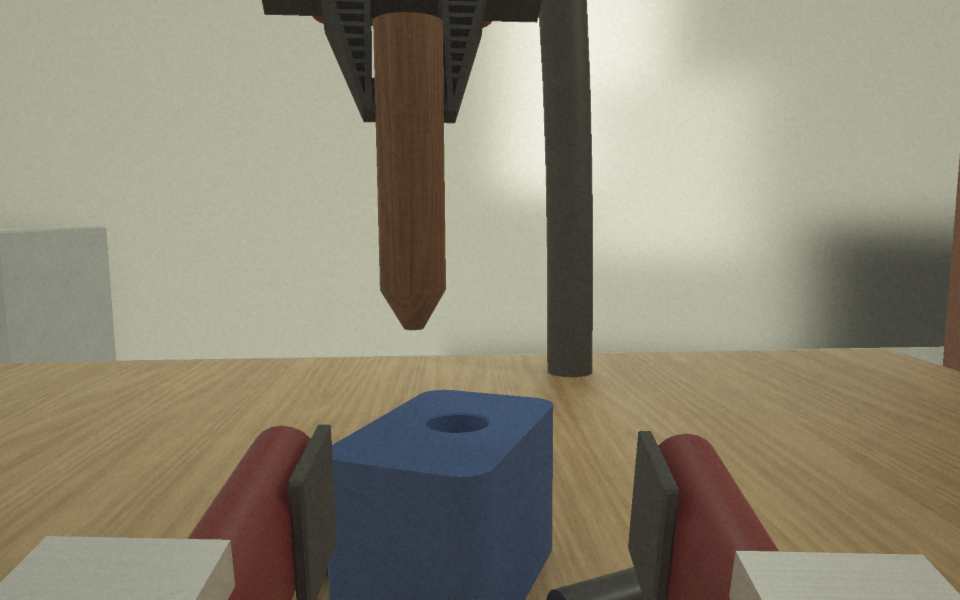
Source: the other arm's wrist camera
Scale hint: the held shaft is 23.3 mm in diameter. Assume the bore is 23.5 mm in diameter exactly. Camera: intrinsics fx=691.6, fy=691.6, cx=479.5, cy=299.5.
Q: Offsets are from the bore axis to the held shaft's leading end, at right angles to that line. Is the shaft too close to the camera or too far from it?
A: Too close
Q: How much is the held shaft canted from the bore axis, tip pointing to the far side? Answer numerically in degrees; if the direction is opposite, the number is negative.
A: 0
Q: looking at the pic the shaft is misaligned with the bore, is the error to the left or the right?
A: to the left
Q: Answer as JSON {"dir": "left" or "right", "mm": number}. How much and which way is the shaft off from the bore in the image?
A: {"dir": "left", "mm": 15.2}
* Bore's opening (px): (457, 422)
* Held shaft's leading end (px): (413, 328)
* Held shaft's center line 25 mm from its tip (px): (412, 258)
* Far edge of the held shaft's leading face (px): (414, 327)
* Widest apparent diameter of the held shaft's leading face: 20 px
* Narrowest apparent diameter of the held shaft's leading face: 3 px
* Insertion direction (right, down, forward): [0.01, 0.99, 0.13]
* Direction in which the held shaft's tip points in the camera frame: [0.01, 0.99, 0.13]
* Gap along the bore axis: 37.2 mm
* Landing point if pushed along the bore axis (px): (415, 430)
